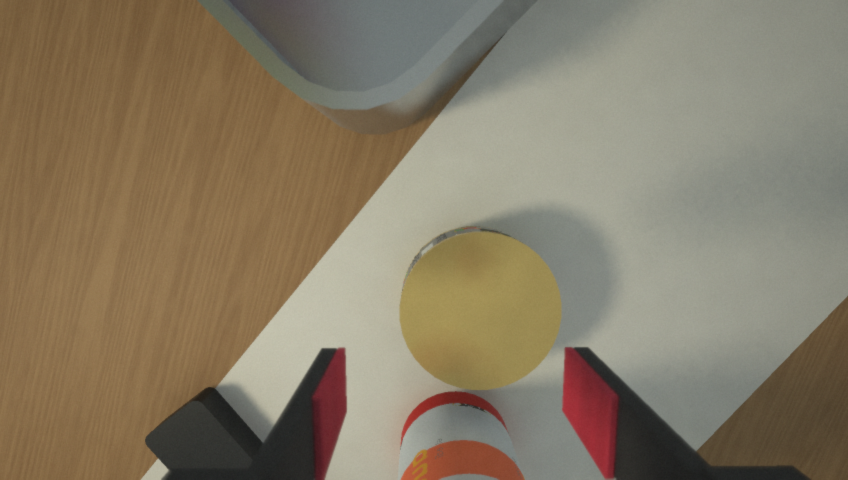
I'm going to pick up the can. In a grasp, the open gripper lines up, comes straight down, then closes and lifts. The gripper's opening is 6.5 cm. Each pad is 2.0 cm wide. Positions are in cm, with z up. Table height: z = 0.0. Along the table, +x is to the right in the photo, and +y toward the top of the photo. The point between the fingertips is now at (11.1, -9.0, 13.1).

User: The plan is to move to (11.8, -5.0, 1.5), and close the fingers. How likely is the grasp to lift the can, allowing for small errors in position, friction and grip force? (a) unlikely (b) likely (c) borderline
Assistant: a
